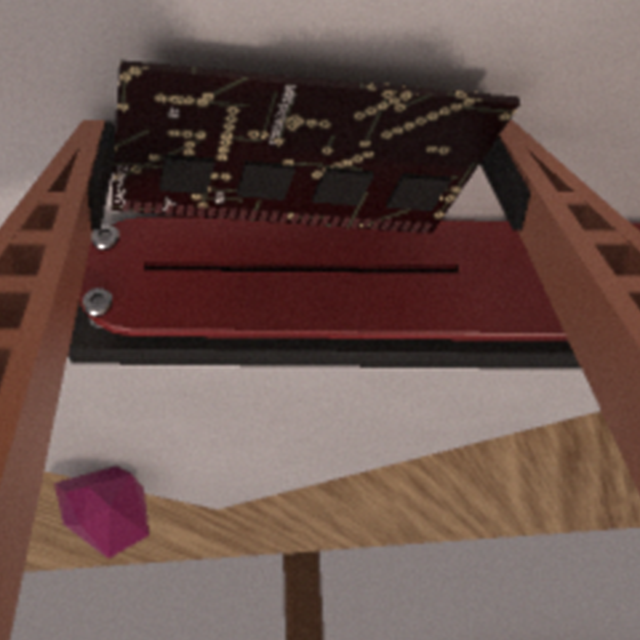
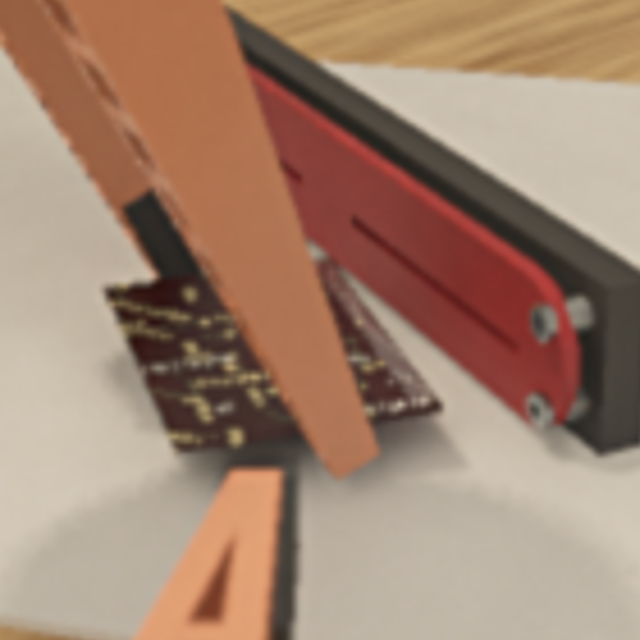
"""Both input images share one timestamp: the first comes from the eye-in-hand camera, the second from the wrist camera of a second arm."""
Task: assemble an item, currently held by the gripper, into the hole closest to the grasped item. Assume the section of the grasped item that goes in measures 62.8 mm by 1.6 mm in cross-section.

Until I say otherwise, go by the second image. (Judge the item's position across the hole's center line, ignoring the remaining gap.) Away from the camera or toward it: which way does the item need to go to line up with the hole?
away

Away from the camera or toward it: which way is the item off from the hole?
toward

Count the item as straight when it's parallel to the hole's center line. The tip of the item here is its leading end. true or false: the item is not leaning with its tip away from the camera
true

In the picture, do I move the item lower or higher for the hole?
Move it higher in the picture.

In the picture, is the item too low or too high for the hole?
It's too low in the picture.

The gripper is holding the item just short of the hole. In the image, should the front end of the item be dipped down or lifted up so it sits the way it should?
up

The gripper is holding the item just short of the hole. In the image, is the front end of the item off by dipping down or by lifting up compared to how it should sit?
down

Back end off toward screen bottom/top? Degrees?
Toward screen top, 4°
